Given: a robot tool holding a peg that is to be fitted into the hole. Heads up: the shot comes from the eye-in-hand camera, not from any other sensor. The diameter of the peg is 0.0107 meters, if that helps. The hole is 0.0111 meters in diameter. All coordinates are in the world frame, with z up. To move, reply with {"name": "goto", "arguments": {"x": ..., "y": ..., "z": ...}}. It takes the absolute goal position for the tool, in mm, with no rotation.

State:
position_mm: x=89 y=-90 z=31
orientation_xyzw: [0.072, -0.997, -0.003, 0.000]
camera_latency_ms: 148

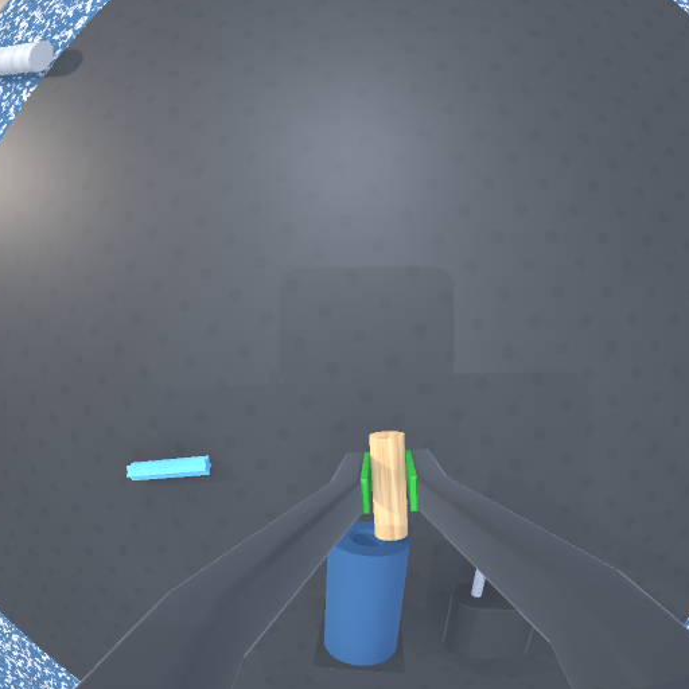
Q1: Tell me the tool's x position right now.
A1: 89 mm
